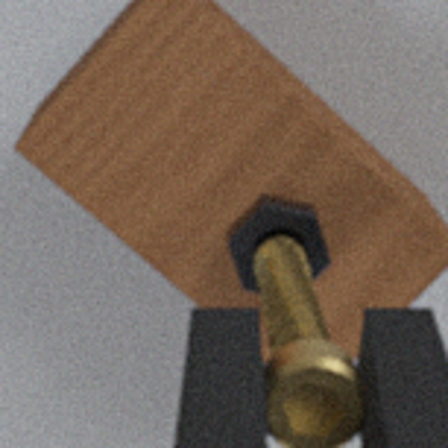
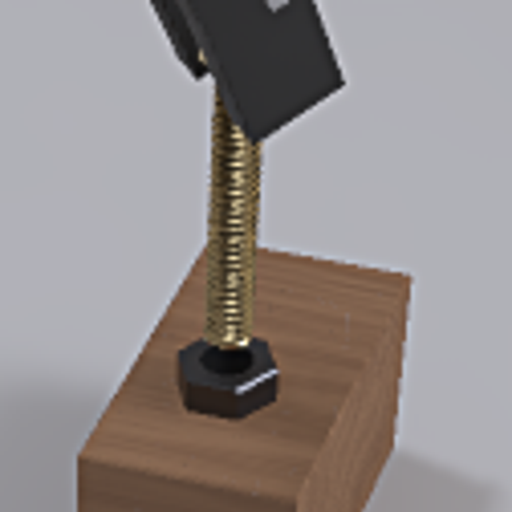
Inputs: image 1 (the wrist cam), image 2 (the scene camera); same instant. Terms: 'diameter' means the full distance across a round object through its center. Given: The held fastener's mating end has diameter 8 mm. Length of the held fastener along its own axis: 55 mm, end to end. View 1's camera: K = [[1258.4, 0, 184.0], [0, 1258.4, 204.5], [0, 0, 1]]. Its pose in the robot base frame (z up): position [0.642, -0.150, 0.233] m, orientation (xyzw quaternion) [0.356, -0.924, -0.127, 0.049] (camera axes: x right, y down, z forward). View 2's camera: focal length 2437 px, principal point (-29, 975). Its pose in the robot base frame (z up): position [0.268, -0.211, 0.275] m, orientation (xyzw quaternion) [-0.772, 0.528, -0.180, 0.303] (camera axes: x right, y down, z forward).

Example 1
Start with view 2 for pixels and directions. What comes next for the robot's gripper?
It's lined up and straight, so push it straight in.
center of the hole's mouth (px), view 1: (279, 253)
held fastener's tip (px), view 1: (280, 261)
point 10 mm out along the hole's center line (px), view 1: (284, 273)
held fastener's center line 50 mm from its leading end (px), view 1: (311, 393)
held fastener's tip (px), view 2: (228, 335)
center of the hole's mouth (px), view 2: (227, 359)
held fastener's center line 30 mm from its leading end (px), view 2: (235, 165)
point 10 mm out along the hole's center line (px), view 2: (229, 305)
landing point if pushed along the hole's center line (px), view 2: (227, 358)
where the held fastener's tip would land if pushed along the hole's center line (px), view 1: (278, 252)
